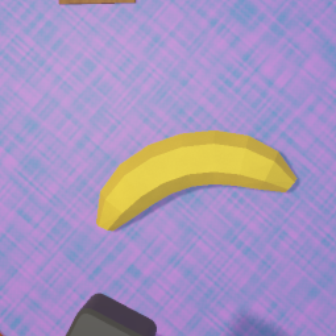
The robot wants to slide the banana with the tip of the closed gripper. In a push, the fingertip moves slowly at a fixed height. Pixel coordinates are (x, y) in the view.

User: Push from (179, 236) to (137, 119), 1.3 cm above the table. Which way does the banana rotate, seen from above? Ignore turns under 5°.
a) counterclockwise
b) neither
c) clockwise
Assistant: c
